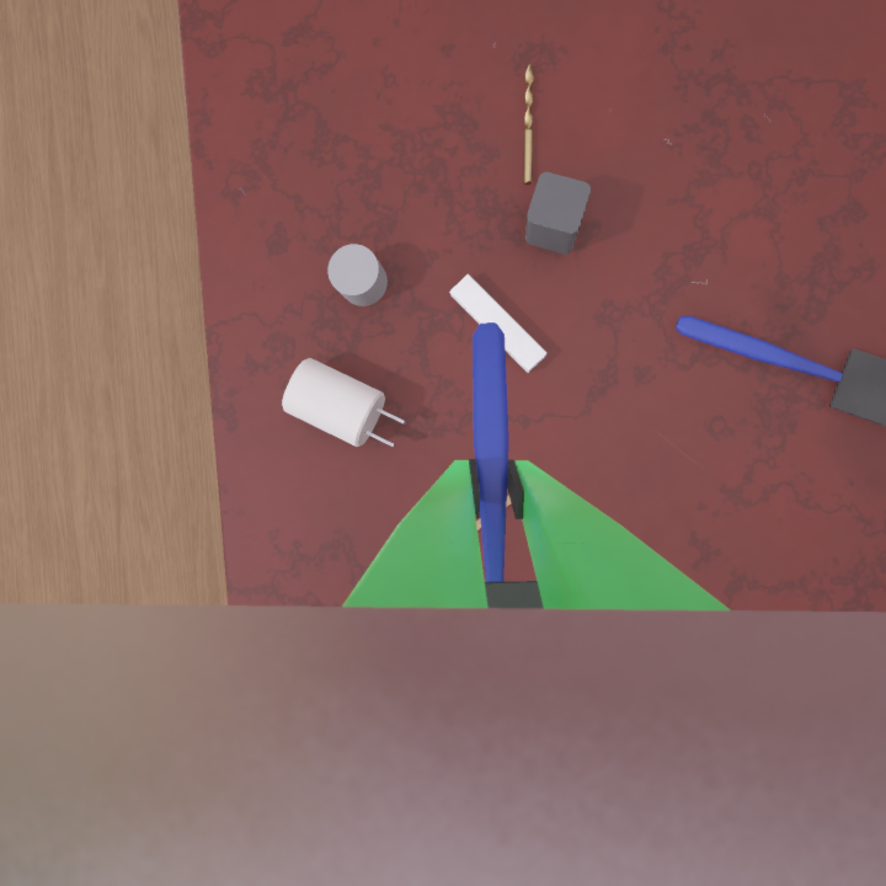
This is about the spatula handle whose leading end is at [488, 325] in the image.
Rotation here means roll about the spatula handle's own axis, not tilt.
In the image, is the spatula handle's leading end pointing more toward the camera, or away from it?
away
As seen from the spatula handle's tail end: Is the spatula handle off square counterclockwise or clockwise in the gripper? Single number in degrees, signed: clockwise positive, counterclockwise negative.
-7
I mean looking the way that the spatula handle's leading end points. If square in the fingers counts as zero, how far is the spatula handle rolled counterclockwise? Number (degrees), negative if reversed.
7
